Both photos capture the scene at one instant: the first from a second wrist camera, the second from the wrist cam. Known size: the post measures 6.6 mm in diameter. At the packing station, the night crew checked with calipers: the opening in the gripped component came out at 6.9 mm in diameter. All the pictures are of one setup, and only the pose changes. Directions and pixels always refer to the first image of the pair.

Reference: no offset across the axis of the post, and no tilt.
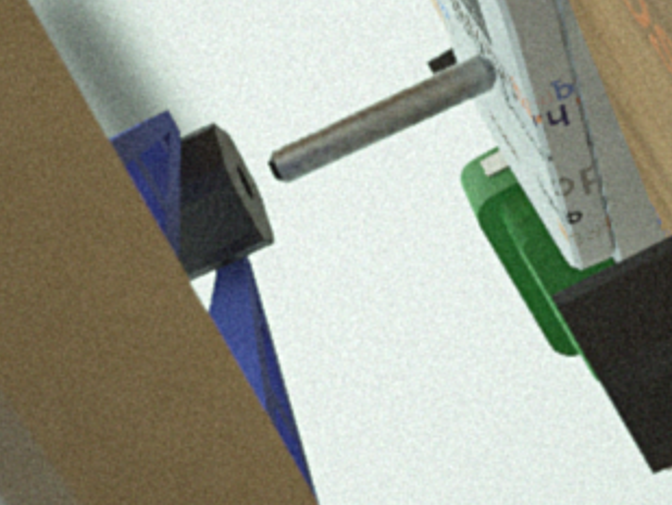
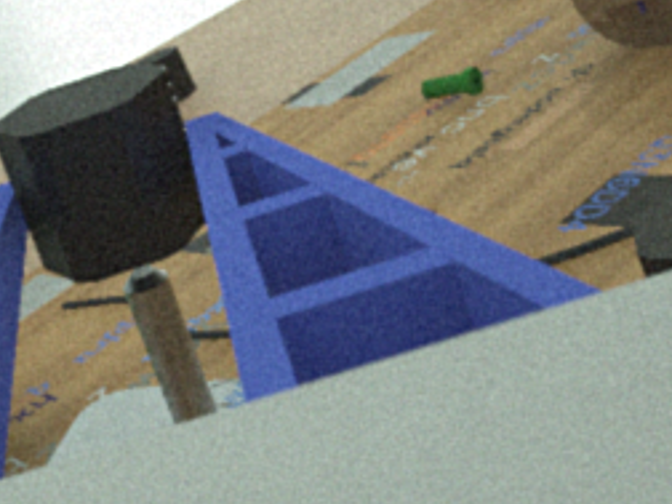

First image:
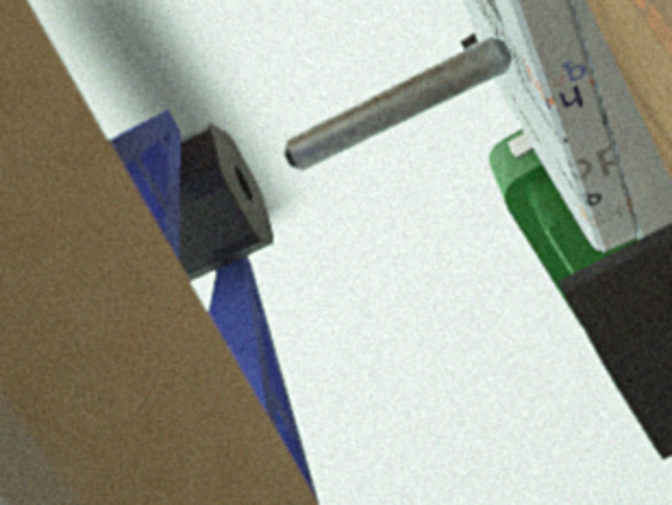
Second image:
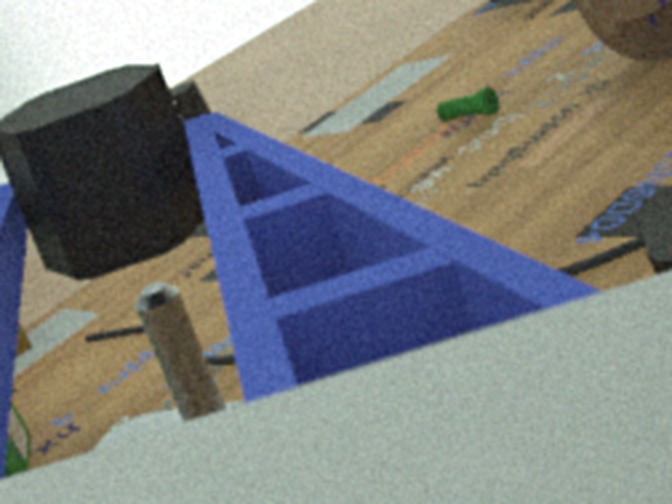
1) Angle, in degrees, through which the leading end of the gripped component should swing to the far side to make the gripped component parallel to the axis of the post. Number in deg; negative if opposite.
-0.3
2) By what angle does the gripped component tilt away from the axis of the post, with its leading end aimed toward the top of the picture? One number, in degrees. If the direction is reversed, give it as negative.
-0.8
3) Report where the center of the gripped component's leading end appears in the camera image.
[243, 183]
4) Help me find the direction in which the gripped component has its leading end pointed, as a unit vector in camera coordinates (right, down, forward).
[0.88, -0.41, -0.21]

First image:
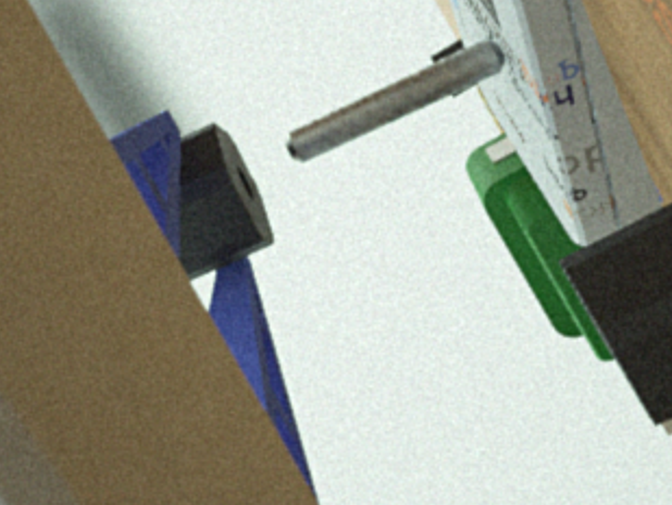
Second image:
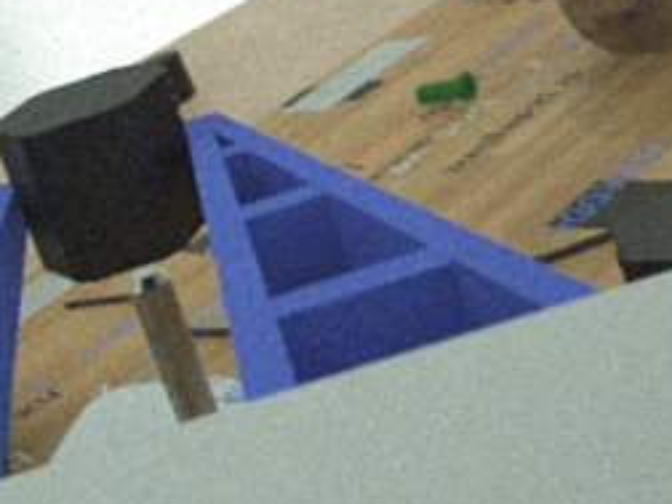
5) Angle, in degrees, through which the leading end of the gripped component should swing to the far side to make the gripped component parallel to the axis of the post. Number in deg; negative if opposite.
-0.1
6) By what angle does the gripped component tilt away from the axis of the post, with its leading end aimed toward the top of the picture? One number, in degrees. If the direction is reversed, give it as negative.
-0.2
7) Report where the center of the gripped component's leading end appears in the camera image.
[245, 183]
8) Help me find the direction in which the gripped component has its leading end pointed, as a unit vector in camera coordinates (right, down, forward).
[0.90, -0.41, -0.16]
